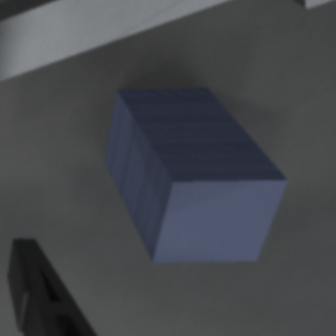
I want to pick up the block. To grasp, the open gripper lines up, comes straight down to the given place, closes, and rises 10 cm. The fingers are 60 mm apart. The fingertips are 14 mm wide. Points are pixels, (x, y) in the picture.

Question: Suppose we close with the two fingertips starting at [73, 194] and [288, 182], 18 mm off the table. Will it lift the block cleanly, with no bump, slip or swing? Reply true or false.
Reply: true
